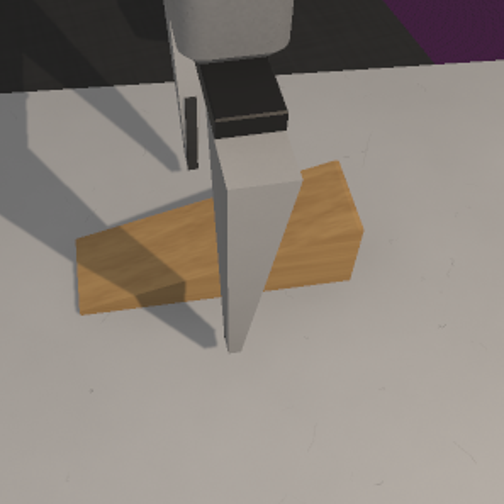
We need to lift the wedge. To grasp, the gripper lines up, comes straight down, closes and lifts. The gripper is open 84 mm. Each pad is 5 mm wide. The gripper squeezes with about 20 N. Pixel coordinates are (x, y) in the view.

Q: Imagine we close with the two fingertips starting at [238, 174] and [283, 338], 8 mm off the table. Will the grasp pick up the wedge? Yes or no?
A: Yes
